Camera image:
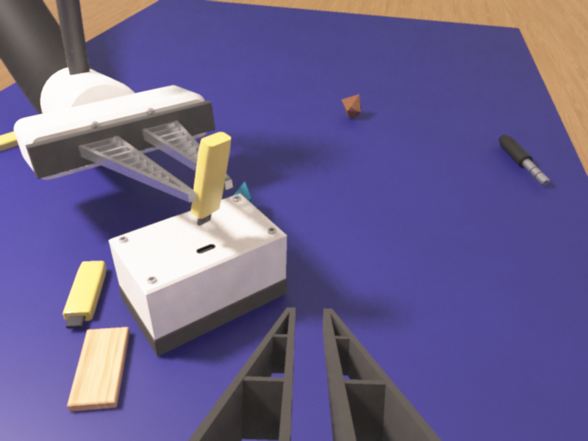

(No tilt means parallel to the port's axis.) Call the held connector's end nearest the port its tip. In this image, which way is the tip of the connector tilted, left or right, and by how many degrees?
Left, 11 degrees
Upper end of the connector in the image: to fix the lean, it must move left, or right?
left
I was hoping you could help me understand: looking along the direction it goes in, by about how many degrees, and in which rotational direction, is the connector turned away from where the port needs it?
16° counterclockwise
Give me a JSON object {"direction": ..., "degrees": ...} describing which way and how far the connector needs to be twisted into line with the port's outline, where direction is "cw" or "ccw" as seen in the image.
{"direction": "cw", "degrees": 16}
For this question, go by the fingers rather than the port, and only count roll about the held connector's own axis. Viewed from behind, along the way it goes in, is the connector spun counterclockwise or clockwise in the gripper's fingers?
counterclockwise
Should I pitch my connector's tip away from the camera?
No.
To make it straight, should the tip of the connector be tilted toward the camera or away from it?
The tip should be tilted 4° toward the camera.
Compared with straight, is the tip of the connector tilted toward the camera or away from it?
The tip is tilted 4° away from the camera.
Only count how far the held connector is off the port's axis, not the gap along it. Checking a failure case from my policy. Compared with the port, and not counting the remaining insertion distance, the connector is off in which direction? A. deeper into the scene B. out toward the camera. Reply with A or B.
A
